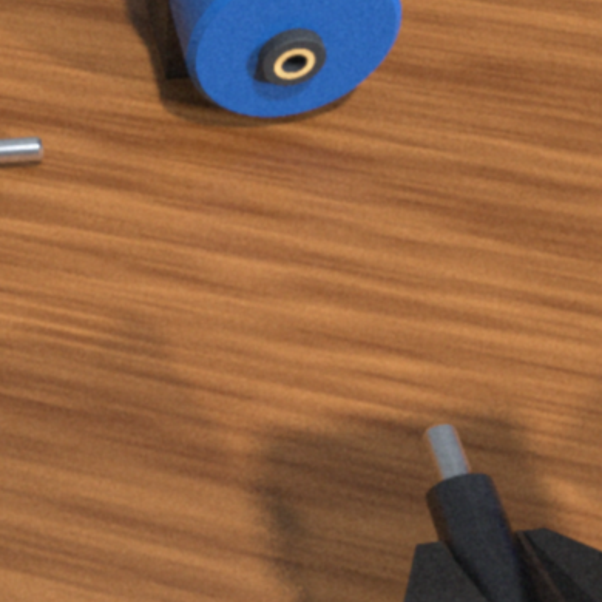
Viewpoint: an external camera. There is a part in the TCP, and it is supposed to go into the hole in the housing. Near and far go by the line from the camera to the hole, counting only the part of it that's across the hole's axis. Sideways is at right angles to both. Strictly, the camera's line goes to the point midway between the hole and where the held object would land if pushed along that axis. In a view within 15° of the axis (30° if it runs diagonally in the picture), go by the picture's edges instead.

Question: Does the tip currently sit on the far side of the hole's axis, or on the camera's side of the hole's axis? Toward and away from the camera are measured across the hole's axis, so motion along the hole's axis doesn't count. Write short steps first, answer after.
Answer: Tip at [437, 429], hole at [294, 63]
Gap along the axis ≈ 88.8 mm
Pushed straight in, it lands at [297, 48]
Its miss has a component of 13.3 px towards the camera
Scale that way ≈ 3.14 px/mm
Offset = 13.3 / 3.14 = 4.2 mm
So: Camera's side

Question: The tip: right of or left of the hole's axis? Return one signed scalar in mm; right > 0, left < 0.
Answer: 1.6

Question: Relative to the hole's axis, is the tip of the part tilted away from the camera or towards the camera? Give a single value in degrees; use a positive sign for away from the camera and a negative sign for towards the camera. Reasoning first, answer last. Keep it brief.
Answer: Tip at [437, 429]
20 mm back along its center line: [479, 544]
If it were straight, that would be at [481, 548]
The difference has a component of 3.8 px towards the camera
At about 2.0 px/mm, that's 3.8 / 2.0 = 1.9 mm
Its back end leans asin(1.9 / 20) = 5° that way, so its tip points away from the camera
So: 5

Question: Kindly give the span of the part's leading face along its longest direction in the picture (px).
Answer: 24

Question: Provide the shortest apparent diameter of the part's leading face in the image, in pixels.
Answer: 11

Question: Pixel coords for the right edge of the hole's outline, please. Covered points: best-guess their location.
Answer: [307, 58]

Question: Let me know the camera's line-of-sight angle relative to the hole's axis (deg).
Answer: 49
